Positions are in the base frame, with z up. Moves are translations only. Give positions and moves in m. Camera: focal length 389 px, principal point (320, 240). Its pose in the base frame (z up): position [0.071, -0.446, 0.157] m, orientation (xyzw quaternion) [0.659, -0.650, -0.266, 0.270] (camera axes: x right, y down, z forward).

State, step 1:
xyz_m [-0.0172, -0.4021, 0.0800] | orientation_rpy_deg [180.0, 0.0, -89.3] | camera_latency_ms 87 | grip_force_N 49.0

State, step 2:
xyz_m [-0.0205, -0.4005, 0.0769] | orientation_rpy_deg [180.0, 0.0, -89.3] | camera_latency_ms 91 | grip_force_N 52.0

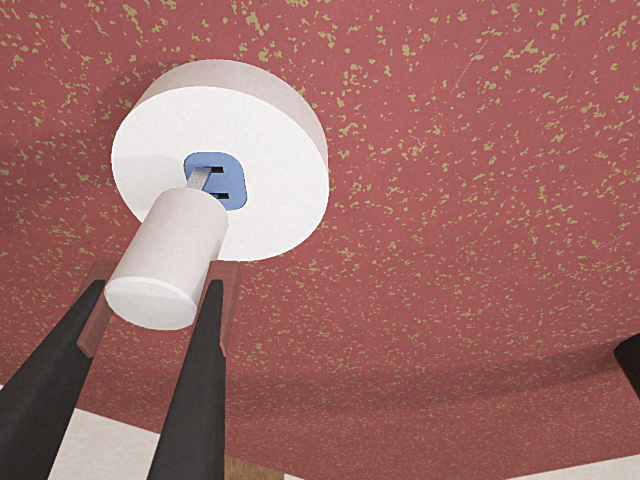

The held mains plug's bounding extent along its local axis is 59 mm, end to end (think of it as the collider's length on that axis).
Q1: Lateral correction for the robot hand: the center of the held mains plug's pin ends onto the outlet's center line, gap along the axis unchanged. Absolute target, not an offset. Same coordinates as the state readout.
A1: [-0.0225, -0.4032, 0.0769]

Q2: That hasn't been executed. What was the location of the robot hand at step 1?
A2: [-0.0172, -0.4021, 0.0800]

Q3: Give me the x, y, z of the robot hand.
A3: [-0.0205, -0.4005, 0.0769]
